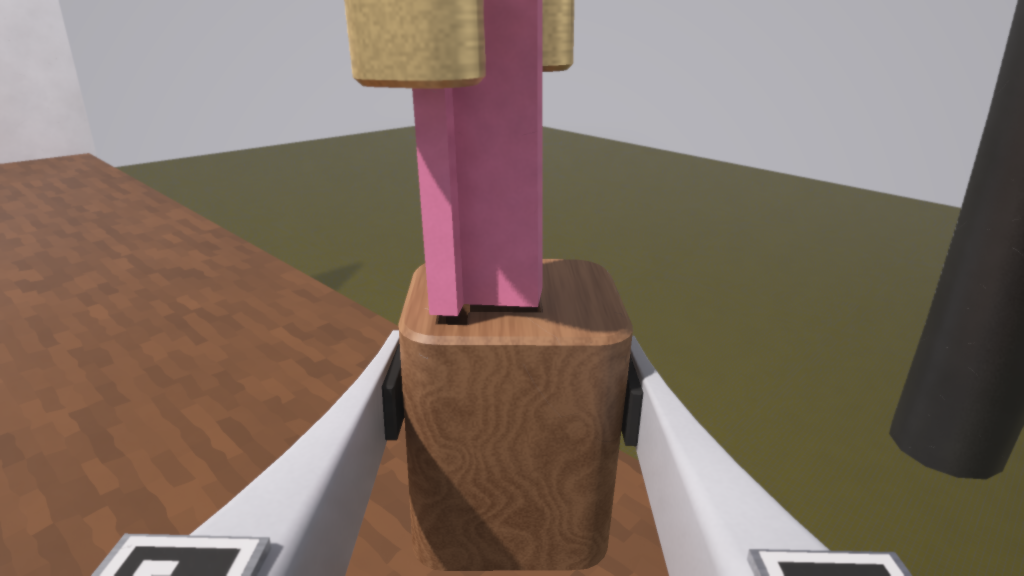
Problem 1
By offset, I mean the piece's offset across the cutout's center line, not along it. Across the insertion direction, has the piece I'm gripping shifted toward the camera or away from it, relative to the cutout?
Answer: It has shifted toward the camera.
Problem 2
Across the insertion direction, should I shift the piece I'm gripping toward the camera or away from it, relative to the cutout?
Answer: I should shift it away from the camera.
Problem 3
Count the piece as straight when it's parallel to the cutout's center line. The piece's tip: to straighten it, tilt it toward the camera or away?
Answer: Away, by 2°.
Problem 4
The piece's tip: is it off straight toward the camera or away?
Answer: Toward, by 2°.
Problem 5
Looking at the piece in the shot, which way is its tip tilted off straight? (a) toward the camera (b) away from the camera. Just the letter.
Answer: a
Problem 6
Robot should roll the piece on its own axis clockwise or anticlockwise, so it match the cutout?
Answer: anticlockwise
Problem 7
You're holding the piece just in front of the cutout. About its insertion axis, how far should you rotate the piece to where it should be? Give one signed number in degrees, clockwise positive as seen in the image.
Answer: -9°
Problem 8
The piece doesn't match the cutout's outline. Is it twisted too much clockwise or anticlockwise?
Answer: clockwise
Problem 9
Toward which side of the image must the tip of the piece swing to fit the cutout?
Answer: Left
